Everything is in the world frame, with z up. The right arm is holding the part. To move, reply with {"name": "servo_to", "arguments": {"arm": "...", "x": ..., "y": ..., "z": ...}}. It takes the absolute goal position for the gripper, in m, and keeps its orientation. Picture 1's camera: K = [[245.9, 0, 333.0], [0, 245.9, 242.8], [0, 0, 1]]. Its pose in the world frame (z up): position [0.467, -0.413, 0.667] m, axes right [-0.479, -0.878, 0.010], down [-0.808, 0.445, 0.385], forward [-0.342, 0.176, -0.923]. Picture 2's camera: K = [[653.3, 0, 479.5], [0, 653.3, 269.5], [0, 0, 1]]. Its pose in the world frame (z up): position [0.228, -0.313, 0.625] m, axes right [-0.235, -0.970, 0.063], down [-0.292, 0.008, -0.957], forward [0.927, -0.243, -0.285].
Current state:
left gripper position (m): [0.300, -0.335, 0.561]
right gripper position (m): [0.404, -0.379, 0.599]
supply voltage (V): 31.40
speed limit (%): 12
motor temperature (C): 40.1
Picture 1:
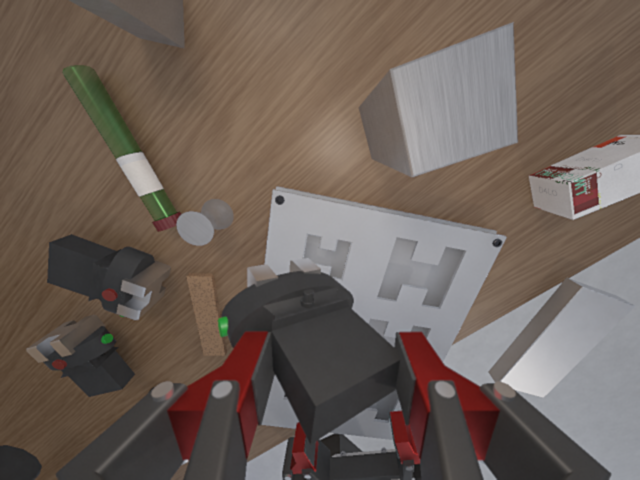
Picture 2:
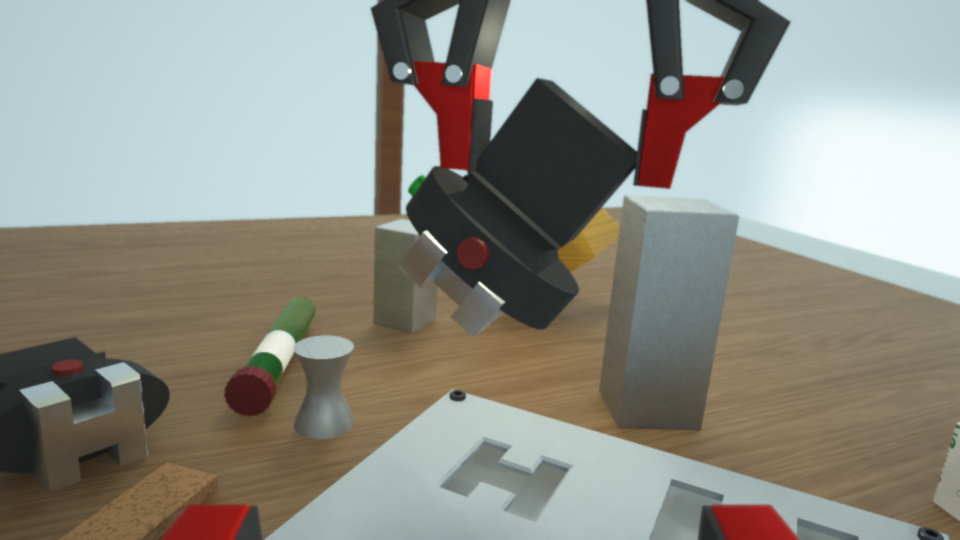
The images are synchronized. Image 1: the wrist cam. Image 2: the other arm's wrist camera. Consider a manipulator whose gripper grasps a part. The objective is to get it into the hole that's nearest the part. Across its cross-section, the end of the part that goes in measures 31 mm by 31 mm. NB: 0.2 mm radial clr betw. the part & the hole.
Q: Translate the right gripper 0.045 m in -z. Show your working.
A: Now at [0.404, -0.379, 0.599]
Move by [0.000, 0.000, -0.045]
x: 0.404 + 0.000 = 0.404
y: -0.379 + 0.000 = -0.379
z: 0.599 - 0.045 = 0.554
=> {"name": "servo_to", "arguments": {"arm": "right", "x": 0.404, "y": -0.379, "z": 0.554}}

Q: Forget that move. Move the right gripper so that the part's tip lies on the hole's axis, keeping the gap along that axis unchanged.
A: {"name": "servo_to", "arguments": {"arm": "right", "x": 0.384, "y": -0.394, "z": 0.599}}
